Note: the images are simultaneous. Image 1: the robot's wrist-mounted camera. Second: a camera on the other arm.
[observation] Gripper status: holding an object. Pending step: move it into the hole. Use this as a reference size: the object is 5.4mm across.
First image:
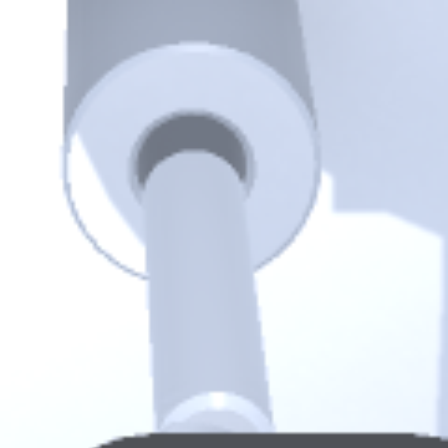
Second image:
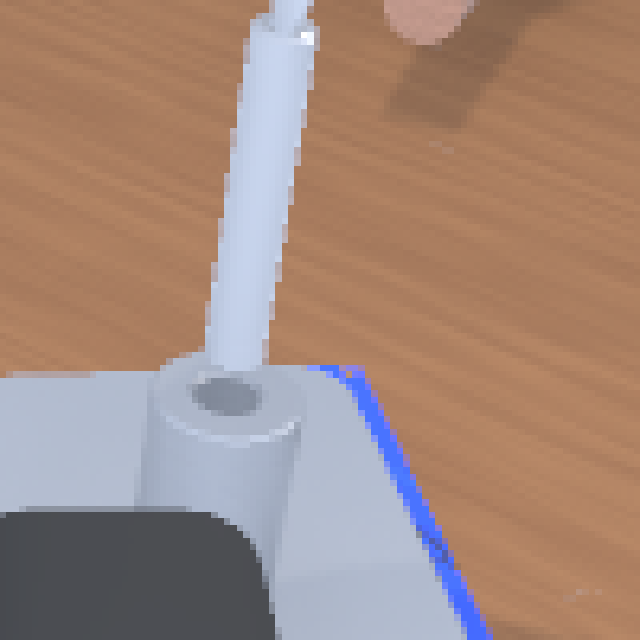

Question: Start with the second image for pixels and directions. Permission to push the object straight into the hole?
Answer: Yes. It's lined up and straight, so slide it straight in.

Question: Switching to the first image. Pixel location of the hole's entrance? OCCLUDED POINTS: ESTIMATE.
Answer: [191, 169]

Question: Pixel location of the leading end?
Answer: [193, 195]

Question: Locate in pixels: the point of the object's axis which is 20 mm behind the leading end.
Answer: [206, 342]

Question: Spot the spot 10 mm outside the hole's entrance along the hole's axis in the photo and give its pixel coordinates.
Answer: [195, 237]

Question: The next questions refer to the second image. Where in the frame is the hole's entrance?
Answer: [227, 393]

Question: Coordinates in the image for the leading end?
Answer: [232, 358]

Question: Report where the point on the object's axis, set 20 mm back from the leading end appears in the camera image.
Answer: [263, 161]

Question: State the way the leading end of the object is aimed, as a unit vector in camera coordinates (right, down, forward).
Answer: [-0.06, 0.77, 0.63]

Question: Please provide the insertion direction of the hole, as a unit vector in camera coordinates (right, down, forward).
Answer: [-0.06, 0.78, 0.62]

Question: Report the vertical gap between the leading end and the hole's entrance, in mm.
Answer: 3.8 mm

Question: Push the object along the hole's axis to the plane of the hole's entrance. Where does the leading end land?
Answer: [227, 393]

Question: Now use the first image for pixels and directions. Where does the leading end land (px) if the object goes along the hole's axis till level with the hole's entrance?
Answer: [191, 170]
